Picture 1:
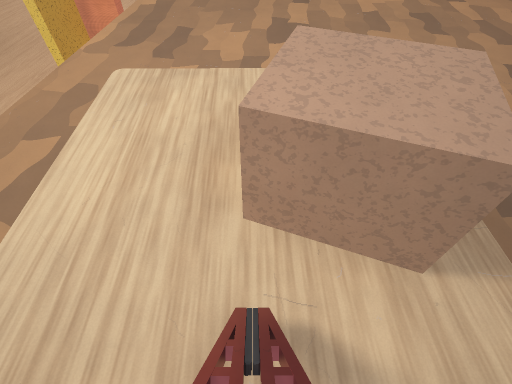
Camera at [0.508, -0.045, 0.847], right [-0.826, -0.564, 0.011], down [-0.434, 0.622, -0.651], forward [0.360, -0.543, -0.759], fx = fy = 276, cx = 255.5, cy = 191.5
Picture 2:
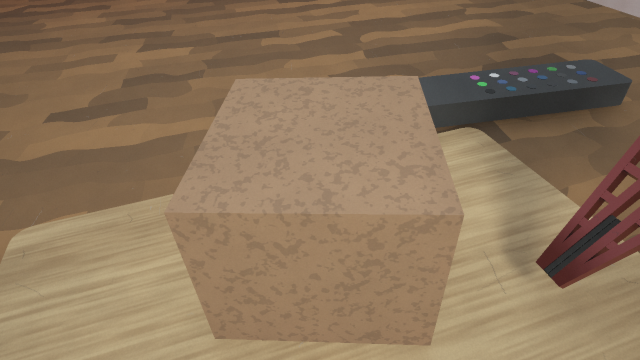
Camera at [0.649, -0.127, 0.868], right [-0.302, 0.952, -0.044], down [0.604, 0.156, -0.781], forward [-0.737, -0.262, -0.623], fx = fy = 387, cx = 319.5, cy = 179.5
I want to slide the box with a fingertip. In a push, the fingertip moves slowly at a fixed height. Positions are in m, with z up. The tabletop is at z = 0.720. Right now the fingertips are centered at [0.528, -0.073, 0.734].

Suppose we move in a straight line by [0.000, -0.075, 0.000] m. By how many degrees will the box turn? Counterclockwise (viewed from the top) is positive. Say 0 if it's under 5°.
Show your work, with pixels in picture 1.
The push goes from [252, 312] to [331, 192].
In picture 1, it goes mostly up.
The center of mass is at [355, 141]. Projected to the push's height, it's at [345, 169].
The push's line passes through the center of mass.
Pushing up, through the center of mass, slides it with almost no turn.
Answer: 0

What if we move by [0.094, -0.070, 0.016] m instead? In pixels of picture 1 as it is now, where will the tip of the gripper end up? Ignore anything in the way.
[191, 113]
